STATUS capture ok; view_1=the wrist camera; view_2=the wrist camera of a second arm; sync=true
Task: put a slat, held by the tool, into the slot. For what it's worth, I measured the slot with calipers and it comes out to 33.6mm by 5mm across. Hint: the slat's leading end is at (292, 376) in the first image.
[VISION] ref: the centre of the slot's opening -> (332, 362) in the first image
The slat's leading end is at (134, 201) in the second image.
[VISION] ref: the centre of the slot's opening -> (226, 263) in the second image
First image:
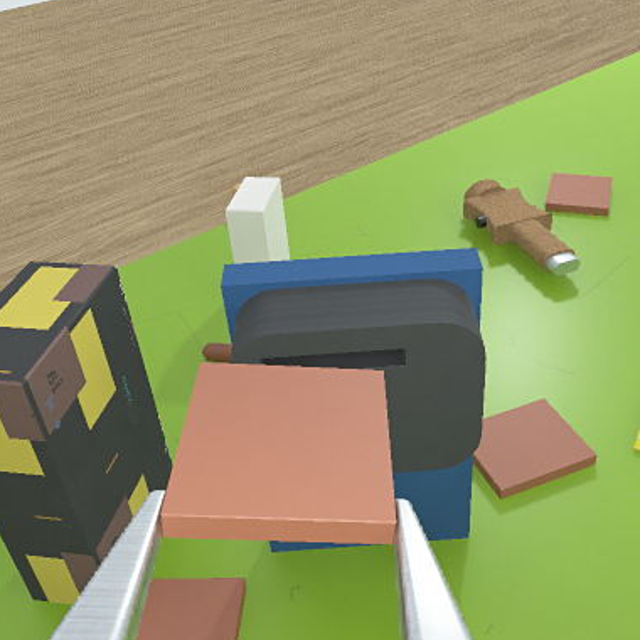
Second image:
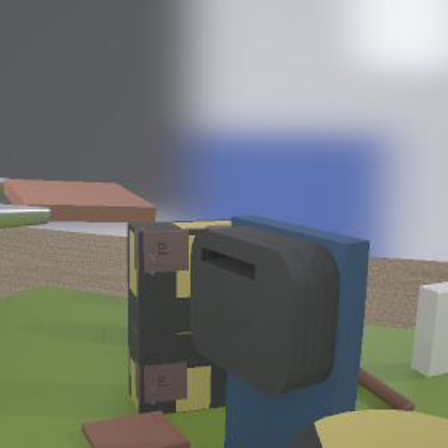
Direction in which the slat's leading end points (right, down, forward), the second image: [0.89, 0.03, 0.45]
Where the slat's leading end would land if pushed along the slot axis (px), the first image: (295, 286)
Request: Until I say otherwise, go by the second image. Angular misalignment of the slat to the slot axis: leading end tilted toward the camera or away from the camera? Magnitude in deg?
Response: 0°
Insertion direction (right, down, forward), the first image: [-0.06, -0.61, 0.79]
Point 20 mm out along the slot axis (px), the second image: (172, 269)
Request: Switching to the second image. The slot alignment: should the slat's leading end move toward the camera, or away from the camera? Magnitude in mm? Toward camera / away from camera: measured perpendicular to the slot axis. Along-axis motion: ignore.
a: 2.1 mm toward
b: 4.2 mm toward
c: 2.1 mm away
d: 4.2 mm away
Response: a
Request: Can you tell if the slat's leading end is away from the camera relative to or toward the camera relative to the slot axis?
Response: Away
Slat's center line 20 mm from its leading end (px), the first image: (286, 447)
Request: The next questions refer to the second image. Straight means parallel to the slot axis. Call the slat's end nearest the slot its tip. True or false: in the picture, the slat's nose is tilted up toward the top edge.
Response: False
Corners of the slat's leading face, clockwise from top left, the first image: (200, 361), (383, 369), (381, 390), (201, 382)
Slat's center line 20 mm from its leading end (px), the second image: (73, 199)
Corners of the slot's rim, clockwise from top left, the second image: (200, 246), (255, 265), (254, 281), (200, 260)
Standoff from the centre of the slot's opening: 30.4 mm
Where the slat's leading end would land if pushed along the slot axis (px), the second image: (217, 197)
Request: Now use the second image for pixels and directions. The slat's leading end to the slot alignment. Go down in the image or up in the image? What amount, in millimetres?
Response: 22.3 mm down
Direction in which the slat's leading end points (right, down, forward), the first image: [-0.03, -0.55, 0.83]
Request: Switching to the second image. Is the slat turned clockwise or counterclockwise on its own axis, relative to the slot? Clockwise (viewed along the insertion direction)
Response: Clockwise
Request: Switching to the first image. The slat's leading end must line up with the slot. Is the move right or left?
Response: Right
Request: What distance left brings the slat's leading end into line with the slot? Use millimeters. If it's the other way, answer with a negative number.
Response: -8.2
